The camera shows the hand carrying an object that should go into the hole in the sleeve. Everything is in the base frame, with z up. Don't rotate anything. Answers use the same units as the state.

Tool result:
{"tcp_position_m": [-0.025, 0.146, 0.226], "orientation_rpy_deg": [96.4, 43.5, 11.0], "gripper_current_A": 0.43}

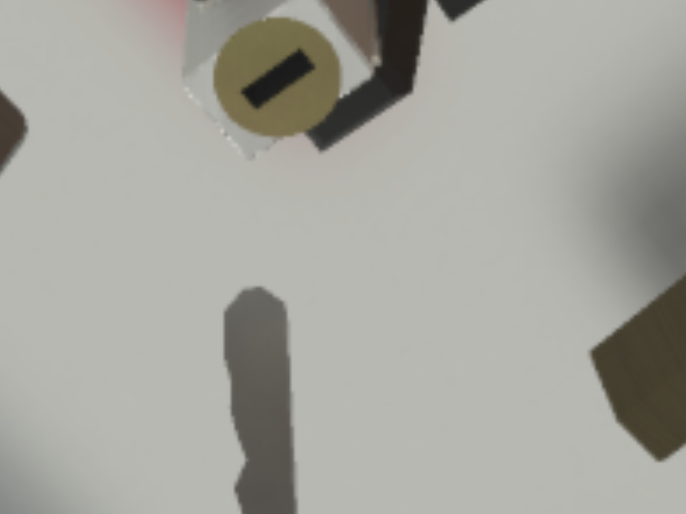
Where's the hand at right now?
[-0.025, 0.146, 0.226]
